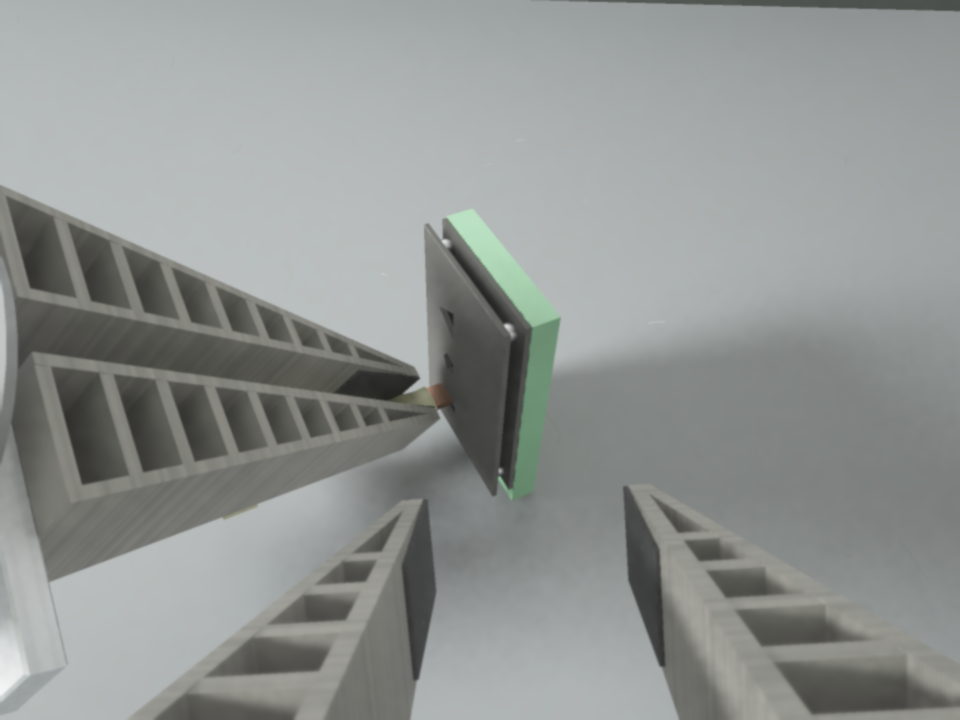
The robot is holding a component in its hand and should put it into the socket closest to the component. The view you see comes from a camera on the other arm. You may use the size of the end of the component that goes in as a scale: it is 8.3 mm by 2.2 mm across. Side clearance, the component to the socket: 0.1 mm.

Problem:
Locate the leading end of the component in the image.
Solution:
(446, 393)

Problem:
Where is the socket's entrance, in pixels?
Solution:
(448, 401)

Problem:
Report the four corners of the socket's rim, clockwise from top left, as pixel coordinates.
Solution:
(443, 389), (454, 408), (454, 412), (443, 394)

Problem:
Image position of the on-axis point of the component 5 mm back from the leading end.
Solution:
(432, 398)

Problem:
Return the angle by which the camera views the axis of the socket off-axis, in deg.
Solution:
74

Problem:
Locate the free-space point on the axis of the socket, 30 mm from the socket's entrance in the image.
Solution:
(361, 434)

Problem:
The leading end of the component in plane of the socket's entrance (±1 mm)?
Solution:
Yes

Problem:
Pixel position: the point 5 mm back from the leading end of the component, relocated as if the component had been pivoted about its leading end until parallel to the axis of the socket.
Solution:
(432, 398)

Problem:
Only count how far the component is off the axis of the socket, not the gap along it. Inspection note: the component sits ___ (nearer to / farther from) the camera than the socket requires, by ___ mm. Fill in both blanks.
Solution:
Nearer to, 3.2 mm

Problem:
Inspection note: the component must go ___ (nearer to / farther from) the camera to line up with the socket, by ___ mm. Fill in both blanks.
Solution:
Farther from, 3.2 mm

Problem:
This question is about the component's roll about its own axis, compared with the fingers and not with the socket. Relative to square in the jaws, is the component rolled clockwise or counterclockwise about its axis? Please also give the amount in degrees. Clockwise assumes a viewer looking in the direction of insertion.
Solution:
15° counterclockwise

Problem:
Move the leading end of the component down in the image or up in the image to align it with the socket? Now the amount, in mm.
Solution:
2.6 mm down

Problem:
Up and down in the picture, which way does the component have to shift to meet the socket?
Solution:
Down

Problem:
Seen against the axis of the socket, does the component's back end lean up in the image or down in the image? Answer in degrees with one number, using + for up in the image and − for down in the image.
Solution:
0

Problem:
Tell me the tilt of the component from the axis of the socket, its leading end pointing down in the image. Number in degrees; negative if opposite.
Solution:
0
